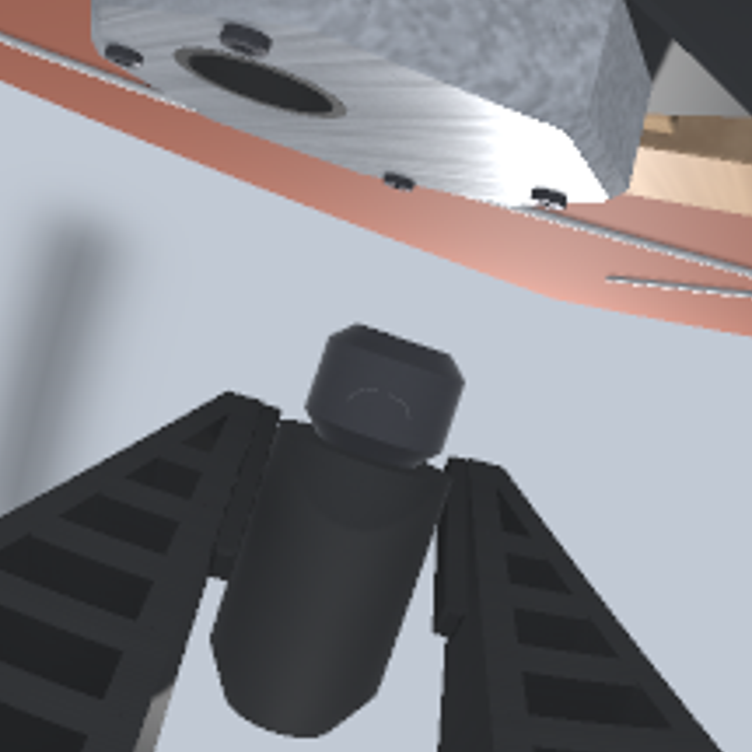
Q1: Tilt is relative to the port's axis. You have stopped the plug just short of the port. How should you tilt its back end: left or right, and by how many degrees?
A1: Right, 3°
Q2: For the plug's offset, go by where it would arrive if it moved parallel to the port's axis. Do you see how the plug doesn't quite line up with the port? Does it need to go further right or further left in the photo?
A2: It needs to go further left.
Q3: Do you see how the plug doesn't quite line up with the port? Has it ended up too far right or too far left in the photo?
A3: It's ended up too far right.
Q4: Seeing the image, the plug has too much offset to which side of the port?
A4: The right
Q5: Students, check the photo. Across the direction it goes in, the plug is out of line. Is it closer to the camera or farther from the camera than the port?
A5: Farther
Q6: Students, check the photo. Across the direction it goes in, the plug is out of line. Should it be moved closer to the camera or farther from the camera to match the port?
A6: Closer
